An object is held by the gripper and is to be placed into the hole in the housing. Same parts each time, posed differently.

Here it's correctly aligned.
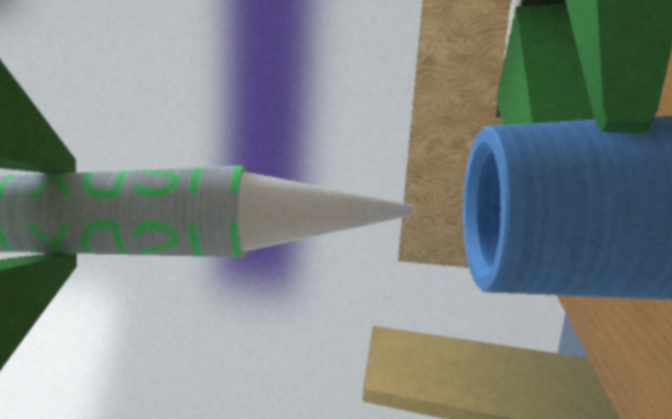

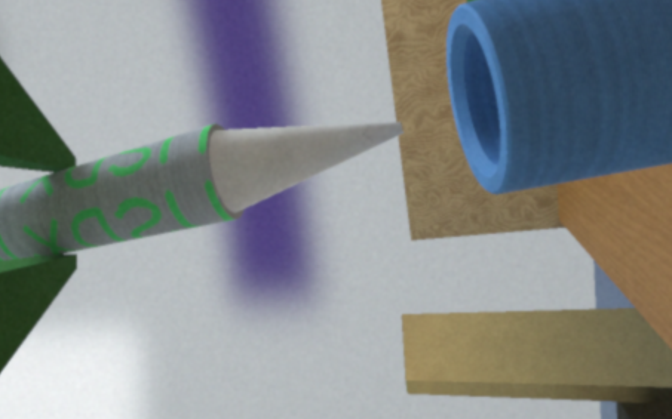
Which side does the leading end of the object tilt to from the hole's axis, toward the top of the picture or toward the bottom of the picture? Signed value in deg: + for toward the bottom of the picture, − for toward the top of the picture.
-1
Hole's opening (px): (473, 101)
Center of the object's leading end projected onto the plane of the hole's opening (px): (470, 111)

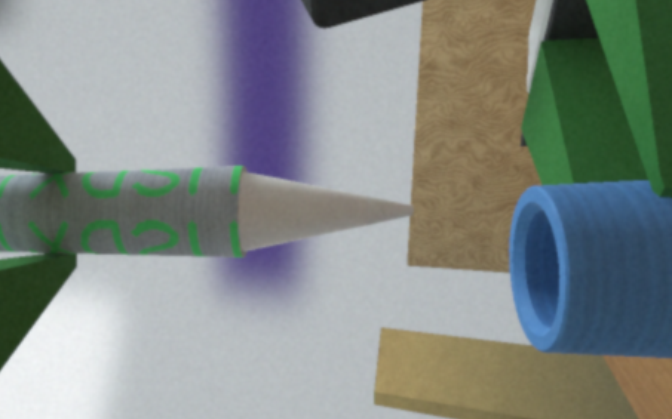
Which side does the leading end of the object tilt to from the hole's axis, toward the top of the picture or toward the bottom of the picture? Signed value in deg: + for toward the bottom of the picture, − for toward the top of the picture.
+2
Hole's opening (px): (533, 268)
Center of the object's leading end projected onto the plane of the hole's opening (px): (538, 205)

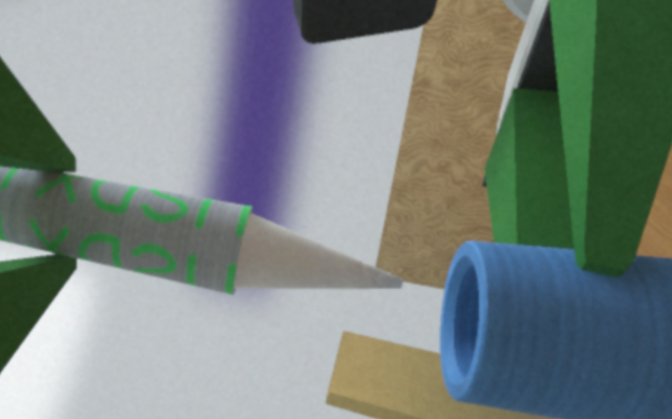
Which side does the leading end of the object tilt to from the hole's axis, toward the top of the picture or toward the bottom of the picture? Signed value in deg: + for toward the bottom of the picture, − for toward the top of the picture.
+6
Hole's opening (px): (459, 319)
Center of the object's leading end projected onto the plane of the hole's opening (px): (459, 290)

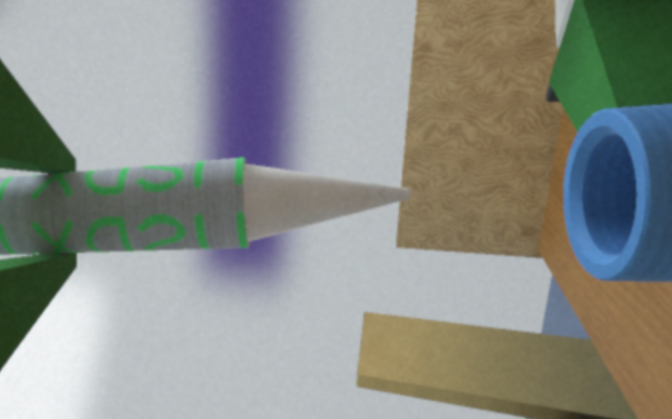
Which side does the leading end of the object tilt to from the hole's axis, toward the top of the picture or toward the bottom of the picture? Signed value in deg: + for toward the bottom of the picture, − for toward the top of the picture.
-2
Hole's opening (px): (598, 195)
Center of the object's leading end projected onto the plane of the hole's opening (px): (595, 187)

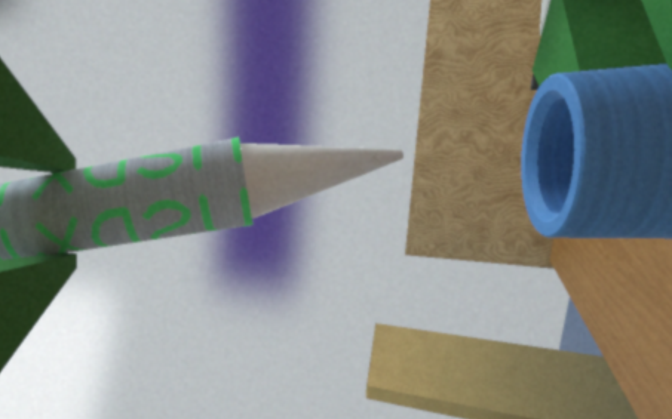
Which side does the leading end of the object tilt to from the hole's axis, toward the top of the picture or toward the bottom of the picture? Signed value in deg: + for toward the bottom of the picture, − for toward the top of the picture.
-8
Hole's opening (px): (547, 157)
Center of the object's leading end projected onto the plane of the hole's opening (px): (544, 148)

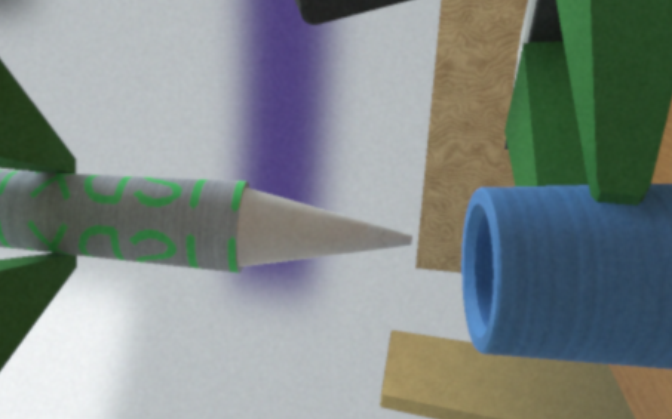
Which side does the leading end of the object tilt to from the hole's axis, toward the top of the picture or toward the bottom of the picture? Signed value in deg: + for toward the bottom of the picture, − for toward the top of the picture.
+4
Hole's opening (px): (477, 270)
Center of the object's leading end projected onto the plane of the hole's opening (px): (477, 240)

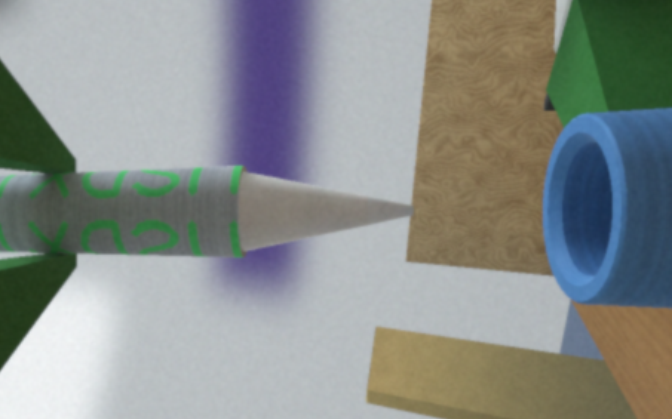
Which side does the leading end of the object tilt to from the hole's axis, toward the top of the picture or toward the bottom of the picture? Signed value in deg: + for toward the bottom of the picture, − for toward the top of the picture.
0
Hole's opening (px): (576, 209)
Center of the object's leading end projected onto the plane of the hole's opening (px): (554, 209)
